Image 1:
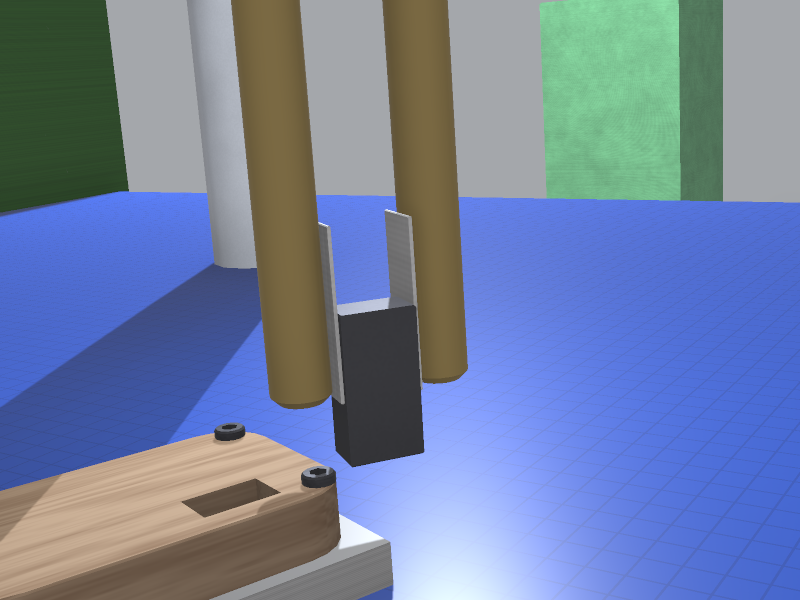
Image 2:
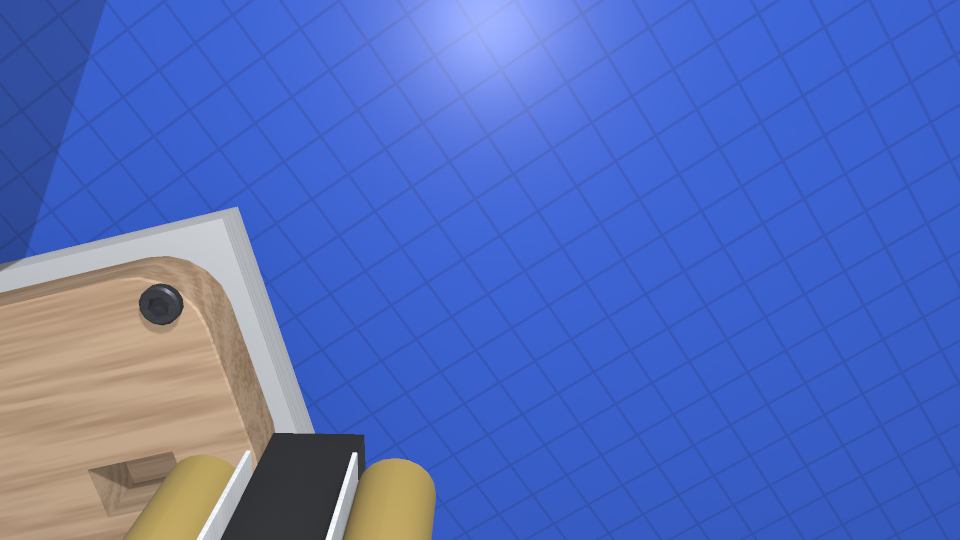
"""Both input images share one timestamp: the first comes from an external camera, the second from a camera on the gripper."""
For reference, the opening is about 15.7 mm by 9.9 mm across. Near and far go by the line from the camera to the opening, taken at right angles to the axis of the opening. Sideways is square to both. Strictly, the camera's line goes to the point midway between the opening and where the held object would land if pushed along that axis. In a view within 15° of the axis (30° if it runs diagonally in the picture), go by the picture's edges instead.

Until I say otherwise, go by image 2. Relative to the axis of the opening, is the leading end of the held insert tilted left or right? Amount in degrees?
1° left
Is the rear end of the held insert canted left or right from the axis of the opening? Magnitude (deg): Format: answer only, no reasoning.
1° right
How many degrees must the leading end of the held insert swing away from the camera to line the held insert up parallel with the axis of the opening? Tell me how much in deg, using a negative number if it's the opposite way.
0
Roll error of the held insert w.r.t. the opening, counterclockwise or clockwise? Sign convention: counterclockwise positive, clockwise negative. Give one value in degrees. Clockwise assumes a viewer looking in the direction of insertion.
-15
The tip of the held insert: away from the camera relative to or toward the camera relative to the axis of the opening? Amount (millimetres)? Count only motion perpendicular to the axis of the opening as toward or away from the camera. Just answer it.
21.2 mm toward
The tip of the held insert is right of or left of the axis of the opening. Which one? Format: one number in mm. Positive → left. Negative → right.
-24.6
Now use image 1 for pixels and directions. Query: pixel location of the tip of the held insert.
(379, 453)
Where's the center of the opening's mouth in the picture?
(231, 497)
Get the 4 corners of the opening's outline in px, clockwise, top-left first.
(180, 501), (255, 478), (281, 492), (204, 517)
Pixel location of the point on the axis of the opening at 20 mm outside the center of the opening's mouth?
(219, 394)
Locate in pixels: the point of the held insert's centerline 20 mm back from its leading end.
(373, 357)
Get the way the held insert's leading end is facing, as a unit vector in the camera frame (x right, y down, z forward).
[0.06, 0.97, 0.22]
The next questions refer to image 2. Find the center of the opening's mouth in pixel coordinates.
(139, 484)
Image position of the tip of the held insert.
(320, 457)
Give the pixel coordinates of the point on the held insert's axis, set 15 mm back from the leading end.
(301, 510)
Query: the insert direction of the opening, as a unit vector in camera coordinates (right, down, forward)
[0.01, -0.30, 0.96]
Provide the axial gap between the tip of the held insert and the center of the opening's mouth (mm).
0.2
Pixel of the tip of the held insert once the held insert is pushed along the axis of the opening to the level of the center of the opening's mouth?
(320, 456)
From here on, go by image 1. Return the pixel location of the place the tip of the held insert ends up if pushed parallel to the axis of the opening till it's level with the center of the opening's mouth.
(379, 454)
